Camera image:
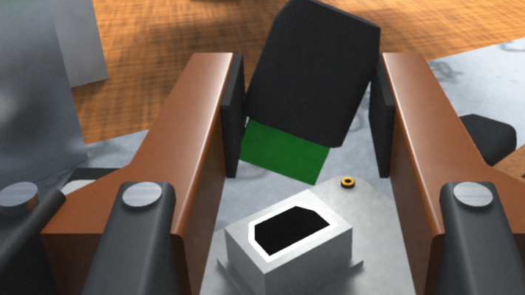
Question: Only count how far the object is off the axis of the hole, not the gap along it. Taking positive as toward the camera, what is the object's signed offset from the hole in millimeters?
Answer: +5.2 mm

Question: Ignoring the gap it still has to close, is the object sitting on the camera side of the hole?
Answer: Yes

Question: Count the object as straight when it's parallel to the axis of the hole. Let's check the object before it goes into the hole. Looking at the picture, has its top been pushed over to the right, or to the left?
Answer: Right

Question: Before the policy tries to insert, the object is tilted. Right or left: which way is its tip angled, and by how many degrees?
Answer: Left, 24 degrees

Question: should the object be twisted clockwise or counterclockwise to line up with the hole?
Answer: counterclockwise

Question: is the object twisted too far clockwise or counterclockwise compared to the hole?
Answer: clockwise

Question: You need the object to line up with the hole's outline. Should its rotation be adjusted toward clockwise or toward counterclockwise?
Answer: It should be adjusted toward counterclockwise.

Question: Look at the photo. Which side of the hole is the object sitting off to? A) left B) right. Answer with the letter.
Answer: A

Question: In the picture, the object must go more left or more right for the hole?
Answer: More right

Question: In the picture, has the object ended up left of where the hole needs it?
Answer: Yes

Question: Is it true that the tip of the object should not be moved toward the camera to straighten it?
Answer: Yes
